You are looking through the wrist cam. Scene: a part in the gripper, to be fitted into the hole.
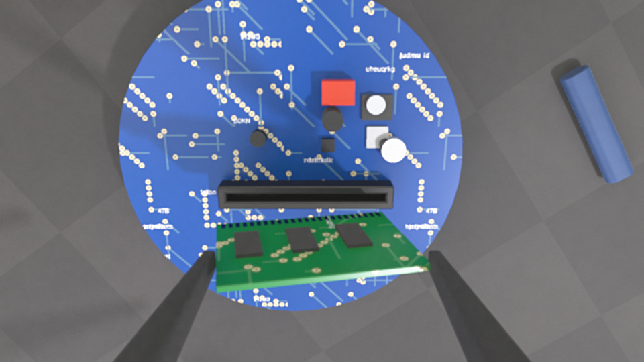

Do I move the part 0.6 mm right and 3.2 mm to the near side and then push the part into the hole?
Not yet. Swing the part's back end 12 degrees left and 3 degrees to the far side, pivoting on its leading end. Then make that move, and slide it straight in.
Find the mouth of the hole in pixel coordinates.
(305, 198)
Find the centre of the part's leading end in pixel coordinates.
(301, 219)
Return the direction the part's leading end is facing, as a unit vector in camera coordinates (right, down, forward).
[-0.20, -0.28, 0.94]
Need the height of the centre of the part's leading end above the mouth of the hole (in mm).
10.2 mm
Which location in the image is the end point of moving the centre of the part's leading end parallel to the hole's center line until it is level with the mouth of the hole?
(303, 207)
